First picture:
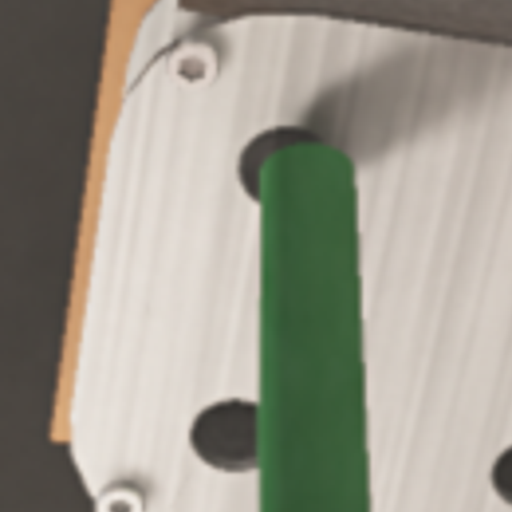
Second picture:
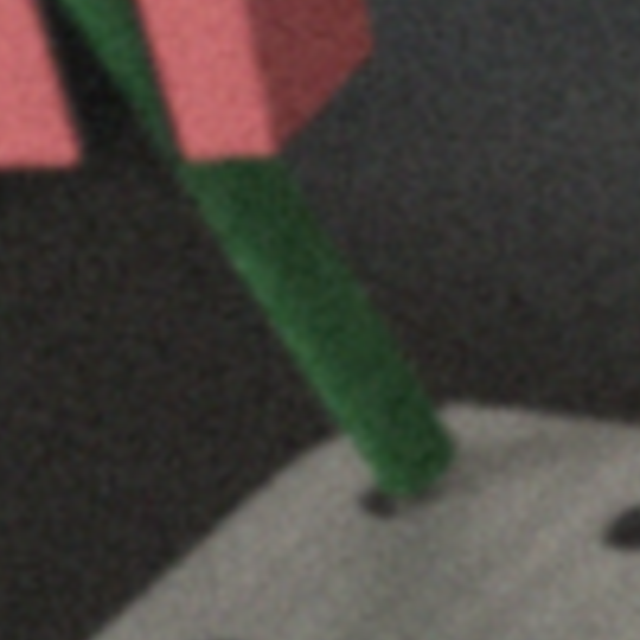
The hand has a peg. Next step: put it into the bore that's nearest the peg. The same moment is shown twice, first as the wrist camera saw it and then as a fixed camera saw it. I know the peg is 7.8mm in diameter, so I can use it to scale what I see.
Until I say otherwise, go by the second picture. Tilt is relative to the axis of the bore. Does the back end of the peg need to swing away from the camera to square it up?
Yes
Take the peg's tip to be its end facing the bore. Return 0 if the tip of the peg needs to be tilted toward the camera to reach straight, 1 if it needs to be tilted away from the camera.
0
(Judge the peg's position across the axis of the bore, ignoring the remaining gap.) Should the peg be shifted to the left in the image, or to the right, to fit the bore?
It should be shifted to the left.
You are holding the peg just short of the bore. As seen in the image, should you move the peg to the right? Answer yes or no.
No
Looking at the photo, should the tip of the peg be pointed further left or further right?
It should be pointed further left.
